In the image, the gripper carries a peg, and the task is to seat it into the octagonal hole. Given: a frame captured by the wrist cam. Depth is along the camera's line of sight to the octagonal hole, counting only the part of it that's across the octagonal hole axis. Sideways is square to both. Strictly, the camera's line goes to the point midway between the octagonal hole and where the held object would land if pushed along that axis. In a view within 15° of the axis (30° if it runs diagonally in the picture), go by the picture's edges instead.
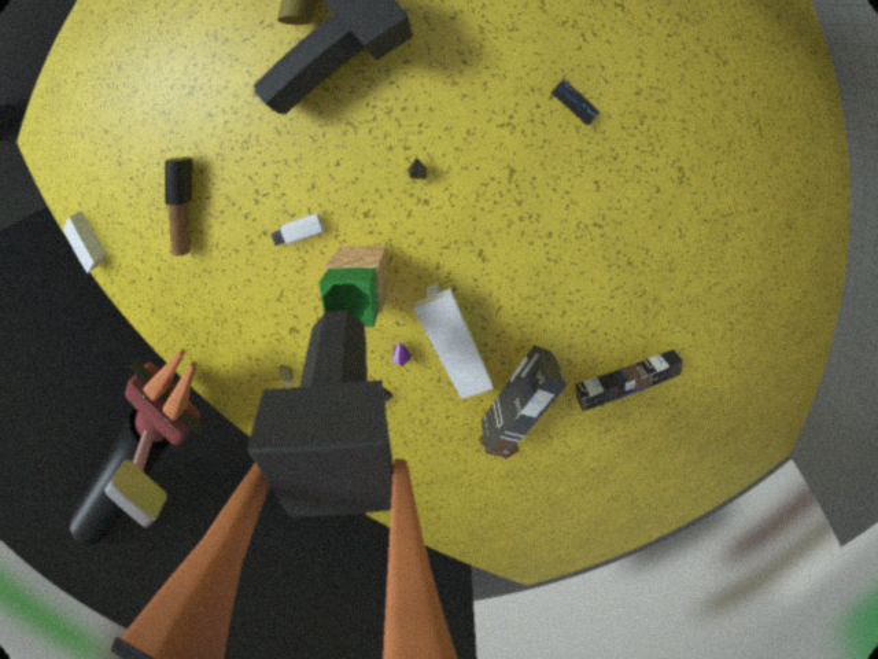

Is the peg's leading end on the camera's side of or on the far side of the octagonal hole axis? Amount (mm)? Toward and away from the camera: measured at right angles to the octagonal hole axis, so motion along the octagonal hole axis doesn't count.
Far side, 4 mm
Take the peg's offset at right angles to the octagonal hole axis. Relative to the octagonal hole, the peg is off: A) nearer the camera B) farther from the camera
B
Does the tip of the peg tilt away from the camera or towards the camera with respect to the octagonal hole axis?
Away
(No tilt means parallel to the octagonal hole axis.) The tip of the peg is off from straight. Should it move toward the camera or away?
toward
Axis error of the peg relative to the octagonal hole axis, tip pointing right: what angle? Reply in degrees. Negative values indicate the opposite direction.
-9
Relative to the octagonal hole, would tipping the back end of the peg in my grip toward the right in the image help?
No
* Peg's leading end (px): [339, 334]
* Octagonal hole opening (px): [346, 305]
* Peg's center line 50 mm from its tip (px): [334, 389]
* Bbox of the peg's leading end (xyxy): [312, 310, 366, 356]
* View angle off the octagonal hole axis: 32°
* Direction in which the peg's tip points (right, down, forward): [-0.19, -0.53, 0.83]
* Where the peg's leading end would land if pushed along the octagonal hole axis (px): [348, 311]
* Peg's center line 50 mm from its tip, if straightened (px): [317, 390]
